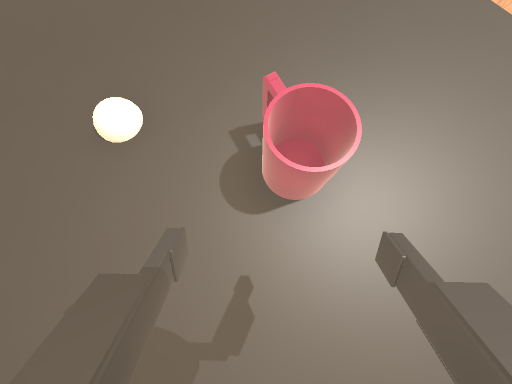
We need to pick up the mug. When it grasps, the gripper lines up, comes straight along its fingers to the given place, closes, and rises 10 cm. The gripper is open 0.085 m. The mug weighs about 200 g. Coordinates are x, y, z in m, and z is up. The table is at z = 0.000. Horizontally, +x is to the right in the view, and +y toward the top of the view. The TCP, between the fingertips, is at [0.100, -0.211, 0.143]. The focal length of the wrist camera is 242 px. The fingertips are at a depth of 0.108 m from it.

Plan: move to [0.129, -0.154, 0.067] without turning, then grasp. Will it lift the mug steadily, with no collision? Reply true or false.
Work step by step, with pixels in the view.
Open fingertips: [254, 173] and [360, 175]
Their height above the table: 0.067 m
Way in: clear.
The fingers overlap it by 0.019 m from their tips.
They meet a corner or a slope.
That's too steep for friction to hold.
Answer: false

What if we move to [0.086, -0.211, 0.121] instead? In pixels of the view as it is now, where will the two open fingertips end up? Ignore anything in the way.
[173, 243] and [332, 246]

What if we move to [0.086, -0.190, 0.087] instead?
[193, 214] and [315, 217]
